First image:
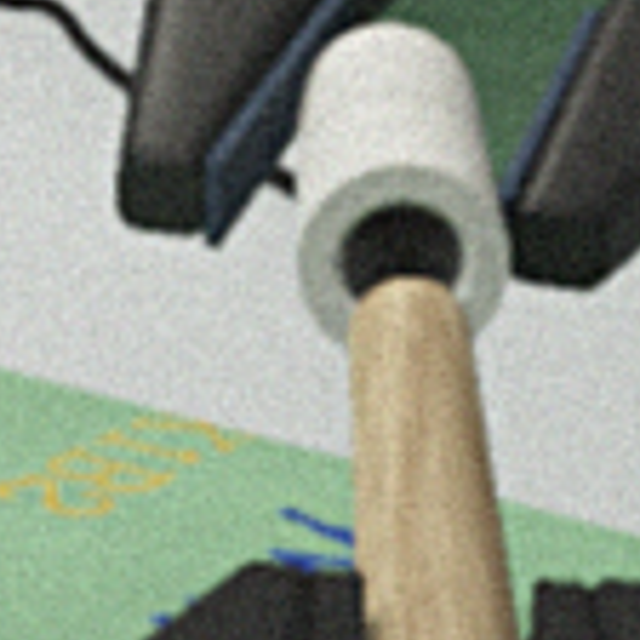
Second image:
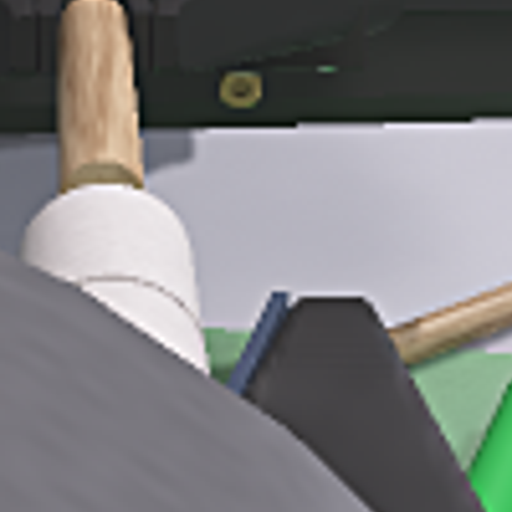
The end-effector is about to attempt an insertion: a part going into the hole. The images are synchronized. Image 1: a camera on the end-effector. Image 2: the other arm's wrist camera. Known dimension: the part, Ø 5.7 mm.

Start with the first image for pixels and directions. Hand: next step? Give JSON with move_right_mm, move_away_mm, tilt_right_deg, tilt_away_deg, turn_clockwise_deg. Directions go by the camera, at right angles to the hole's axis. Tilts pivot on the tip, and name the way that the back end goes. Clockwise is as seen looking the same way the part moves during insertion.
{"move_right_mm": 0.0, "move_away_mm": 0.0, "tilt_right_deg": 0, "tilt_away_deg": 0, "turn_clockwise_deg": 0}
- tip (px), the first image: (409, 338)
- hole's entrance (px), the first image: (402, 266)
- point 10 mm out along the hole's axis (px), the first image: (408, 327)
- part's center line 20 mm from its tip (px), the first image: (425, 494)
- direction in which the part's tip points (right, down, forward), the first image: [0.03, -0.29, 0.96]
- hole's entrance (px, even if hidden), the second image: (105, 265)
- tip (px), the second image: (102, 201)
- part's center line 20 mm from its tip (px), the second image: (97, 110)
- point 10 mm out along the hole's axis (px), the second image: (102, 209)
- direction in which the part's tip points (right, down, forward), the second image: [0.22, 0.28, -0.94]
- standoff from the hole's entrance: 11.6 mm
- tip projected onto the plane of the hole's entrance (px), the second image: (105, 265)
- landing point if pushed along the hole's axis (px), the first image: (402, 266)
